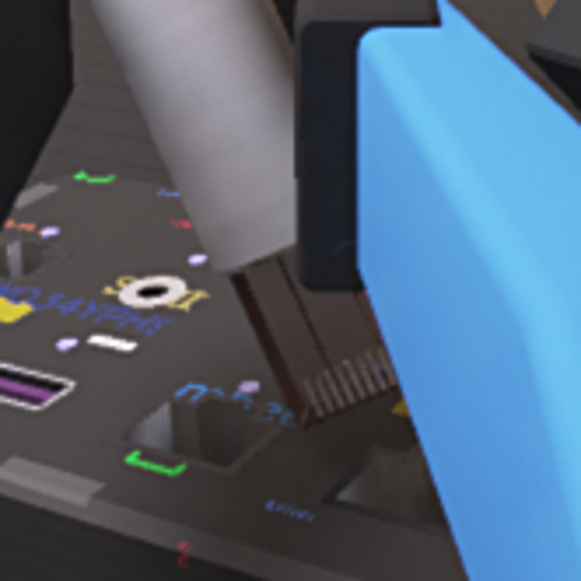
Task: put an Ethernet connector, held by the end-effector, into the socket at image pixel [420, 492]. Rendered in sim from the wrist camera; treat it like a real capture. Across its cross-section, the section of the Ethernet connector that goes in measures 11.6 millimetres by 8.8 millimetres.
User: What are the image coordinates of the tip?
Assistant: (362, 393)

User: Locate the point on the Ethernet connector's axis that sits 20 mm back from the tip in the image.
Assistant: (268, 188)

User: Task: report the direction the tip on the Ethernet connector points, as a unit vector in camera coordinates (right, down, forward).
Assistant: [0.42, 0.91, -0.01]

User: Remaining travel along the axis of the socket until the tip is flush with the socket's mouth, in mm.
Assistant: 5.5 mm

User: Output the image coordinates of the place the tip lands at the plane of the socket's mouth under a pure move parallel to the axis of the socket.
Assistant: (367, 449)

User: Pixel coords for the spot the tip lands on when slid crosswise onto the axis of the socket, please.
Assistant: (415, 434)

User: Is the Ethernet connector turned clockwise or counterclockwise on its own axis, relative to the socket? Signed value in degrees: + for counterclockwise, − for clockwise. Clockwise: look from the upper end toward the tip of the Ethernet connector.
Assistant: 31.3

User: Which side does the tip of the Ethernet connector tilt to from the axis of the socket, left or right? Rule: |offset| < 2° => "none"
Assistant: right

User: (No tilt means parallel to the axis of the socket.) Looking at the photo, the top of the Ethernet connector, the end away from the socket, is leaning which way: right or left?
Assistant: left

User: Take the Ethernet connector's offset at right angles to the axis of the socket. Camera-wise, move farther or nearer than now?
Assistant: Nearer

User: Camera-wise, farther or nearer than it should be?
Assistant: Farther

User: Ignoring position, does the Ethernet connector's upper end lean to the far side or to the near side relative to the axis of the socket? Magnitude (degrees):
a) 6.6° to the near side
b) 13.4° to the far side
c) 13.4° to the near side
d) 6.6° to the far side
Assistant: b

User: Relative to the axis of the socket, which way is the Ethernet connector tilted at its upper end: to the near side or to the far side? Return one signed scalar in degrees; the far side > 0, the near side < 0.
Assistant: 13.4
